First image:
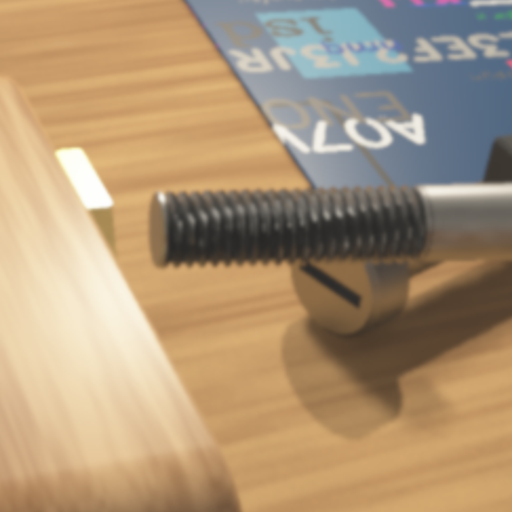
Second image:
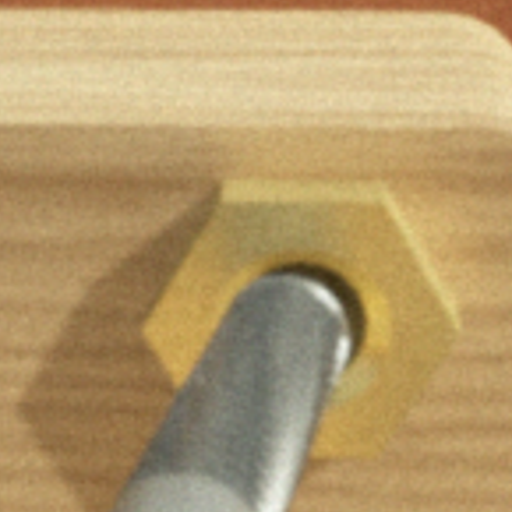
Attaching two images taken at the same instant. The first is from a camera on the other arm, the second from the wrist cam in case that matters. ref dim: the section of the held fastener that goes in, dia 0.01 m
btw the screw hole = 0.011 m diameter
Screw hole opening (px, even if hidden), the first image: [90, 253]
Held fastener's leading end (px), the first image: [155, 230]
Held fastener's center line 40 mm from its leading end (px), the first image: [465, 222]
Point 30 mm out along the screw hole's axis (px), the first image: [310, 225]
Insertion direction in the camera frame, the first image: [-0.96, 0.13, -0.24]
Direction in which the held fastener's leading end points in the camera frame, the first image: [-0.99, 0.03, -0.11]
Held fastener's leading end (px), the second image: [285, 333]
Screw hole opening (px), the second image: [301, 332]
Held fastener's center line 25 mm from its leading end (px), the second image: [215, 482]
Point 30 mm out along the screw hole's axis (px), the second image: [301, 509]
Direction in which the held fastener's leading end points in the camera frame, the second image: [0.20, -0.33, 0.92]
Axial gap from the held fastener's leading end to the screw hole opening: 0.0078 m
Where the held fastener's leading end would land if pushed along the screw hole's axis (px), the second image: [286, 296]
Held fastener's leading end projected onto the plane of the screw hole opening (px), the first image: [94, 237]
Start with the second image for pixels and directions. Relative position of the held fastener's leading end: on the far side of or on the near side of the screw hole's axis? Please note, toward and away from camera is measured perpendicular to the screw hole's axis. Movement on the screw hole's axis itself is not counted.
Near side
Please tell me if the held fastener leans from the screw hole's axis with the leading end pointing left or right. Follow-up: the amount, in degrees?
Right, 10°
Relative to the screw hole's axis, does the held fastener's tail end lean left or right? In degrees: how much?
Left, 10°
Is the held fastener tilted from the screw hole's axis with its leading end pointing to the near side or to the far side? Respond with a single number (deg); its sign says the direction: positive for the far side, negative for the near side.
0
